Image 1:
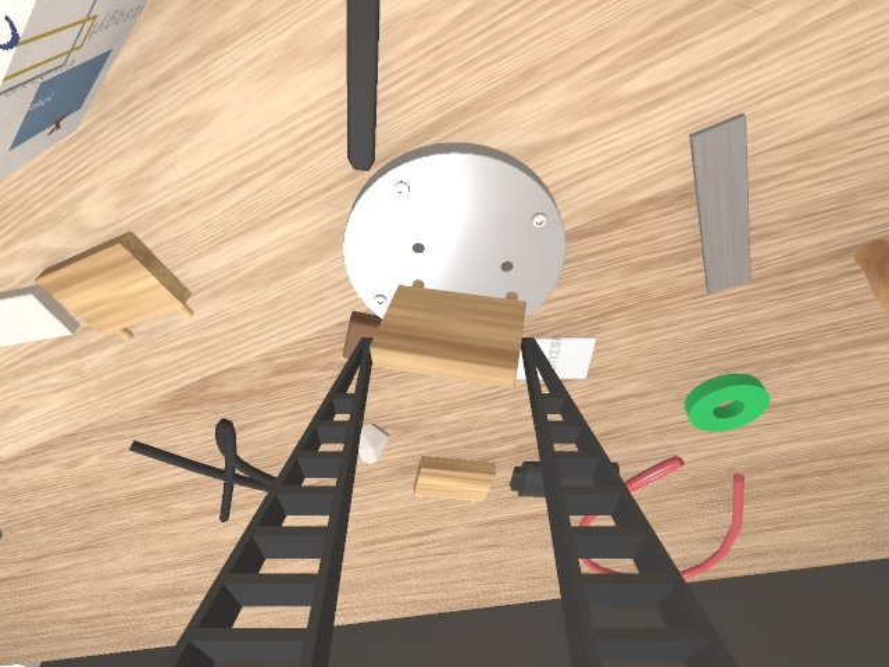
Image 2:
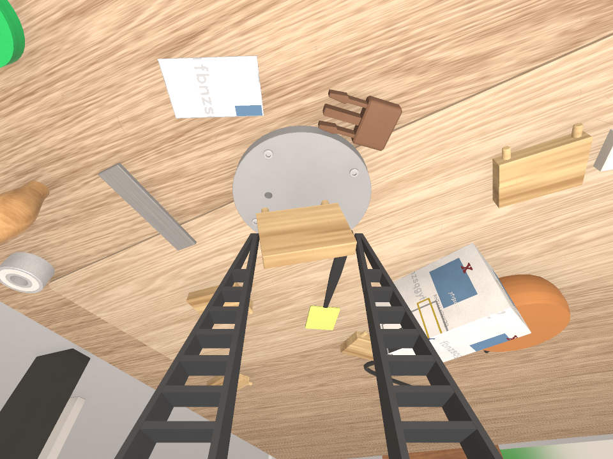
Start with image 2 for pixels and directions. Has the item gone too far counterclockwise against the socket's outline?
Yes
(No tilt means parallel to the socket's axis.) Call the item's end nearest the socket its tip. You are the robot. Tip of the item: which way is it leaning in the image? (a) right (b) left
b
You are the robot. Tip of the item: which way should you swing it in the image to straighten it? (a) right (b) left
a
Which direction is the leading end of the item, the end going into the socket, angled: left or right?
left
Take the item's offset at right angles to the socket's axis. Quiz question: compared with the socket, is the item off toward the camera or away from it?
Toward it
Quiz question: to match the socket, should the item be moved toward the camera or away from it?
Away from it
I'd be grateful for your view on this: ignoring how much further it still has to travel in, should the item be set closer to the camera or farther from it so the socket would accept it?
farther
